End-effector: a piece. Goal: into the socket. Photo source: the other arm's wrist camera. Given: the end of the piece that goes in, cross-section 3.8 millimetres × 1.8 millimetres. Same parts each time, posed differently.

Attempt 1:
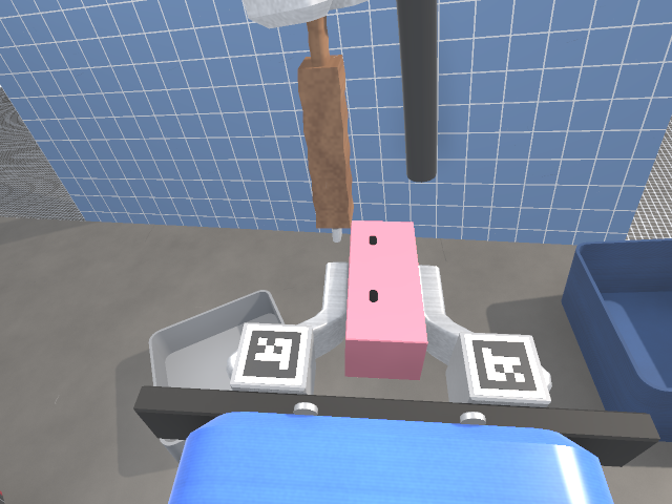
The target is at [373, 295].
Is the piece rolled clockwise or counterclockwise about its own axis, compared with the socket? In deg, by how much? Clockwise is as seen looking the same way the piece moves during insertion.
3° clockwise
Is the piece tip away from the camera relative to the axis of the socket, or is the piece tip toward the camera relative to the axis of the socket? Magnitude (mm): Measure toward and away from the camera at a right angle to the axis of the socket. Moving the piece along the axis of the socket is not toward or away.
3.1 mm toward
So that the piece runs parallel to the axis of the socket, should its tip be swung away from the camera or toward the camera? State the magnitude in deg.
4° away
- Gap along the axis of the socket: 22.1 mm

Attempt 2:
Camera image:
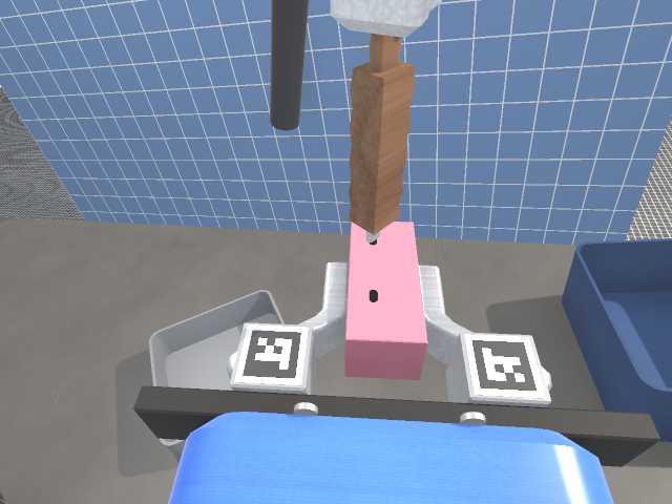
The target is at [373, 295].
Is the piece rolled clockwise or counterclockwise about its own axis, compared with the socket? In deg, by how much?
42° clockwise
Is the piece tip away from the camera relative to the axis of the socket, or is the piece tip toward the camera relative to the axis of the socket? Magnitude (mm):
2.8 mm toward
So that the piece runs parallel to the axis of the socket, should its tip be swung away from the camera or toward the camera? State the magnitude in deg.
0°
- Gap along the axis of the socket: 21.9 mm

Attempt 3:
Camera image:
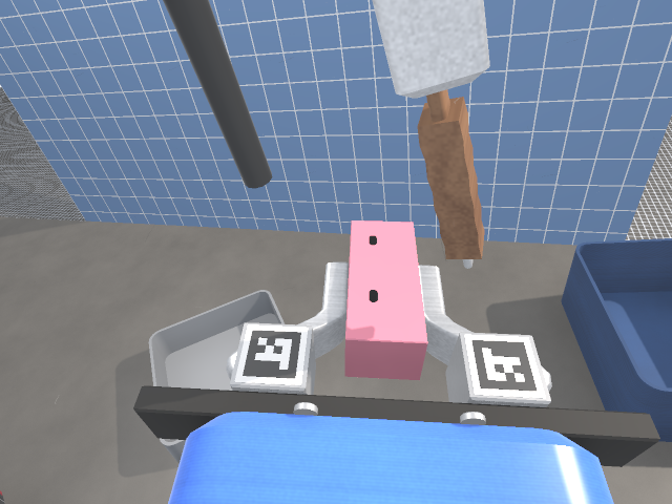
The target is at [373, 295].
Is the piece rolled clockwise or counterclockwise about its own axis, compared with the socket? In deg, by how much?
14° clockwise
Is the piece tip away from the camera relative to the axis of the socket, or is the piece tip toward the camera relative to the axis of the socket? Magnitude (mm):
1.0 mm toward
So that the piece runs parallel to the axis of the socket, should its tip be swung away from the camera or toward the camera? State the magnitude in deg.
5° toward
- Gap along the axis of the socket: 17.8 mm

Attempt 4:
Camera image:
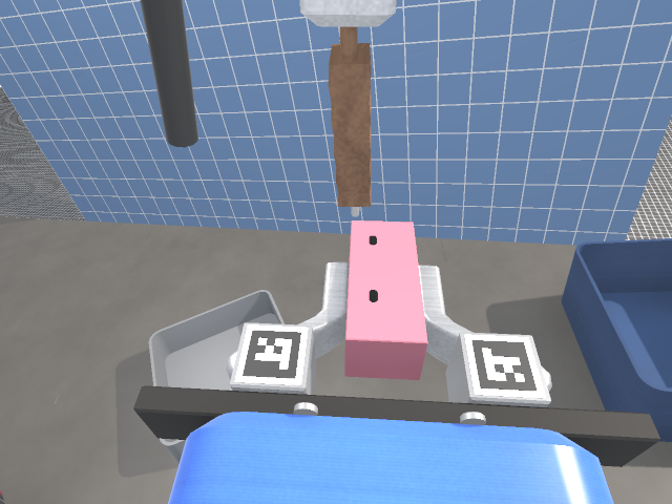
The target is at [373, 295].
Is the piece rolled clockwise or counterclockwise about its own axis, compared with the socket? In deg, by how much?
0°
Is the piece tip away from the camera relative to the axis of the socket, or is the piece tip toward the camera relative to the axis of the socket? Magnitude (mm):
4.9 mm away
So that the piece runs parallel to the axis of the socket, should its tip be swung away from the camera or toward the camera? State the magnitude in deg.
7° toward
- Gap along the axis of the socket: 23.1 mm

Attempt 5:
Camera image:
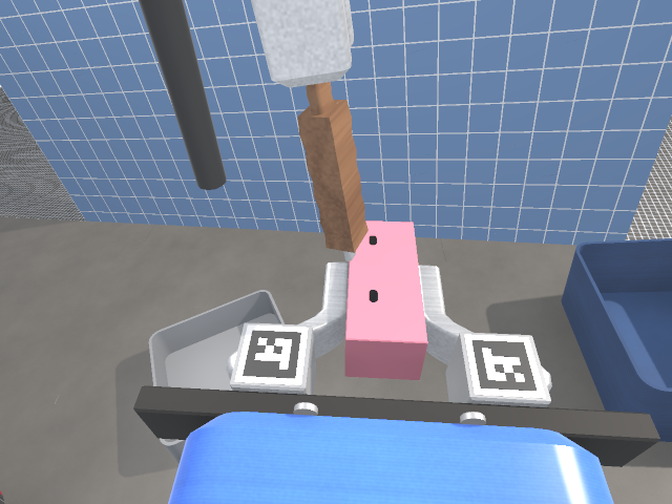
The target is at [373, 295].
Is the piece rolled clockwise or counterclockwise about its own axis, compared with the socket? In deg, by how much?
22° clockwise
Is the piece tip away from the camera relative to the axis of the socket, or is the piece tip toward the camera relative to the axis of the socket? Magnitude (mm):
0.1 mm away
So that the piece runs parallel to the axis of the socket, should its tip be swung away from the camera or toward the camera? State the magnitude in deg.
2° away
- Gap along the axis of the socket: 13.4 mm

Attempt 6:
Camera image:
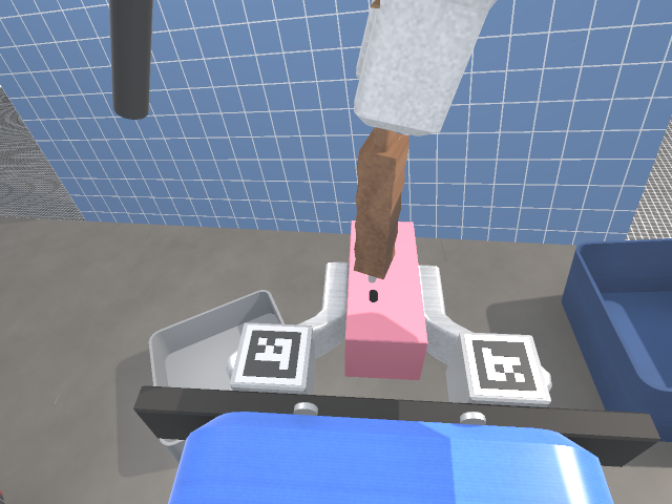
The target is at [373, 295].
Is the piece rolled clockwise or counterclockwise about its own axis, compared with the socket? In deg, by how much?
20° clockwise
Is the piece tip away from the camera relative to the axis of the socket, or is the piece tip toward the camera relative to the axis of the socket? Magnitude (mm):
3.4 mm toward
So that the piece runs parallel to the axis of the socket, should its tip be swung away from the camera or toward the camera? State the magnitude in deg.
4° toward
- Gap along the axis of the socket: 10.3 mm

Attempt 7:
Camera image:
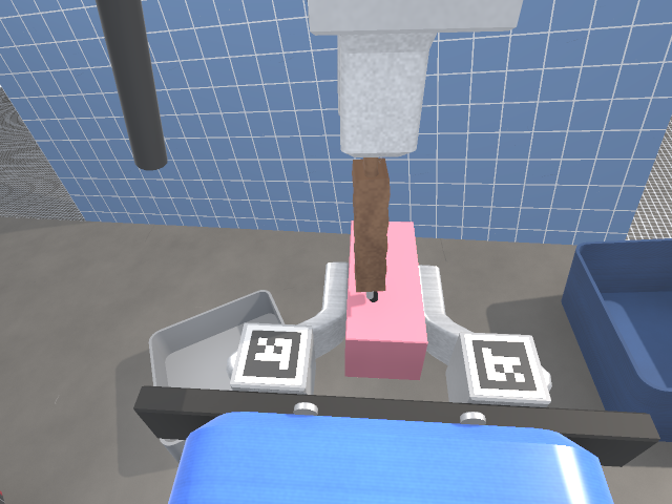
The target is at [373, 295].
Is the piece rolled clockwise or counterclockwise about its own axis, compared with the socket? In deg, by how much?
5° counterclockwise
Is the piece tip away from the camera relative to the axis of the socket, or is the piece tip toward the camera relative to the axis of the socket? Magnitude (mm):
0.8 mm toward
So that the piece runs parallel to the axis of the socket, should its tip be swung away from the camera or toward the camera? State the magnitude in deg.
0°
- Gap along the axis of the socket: 1.5 mm
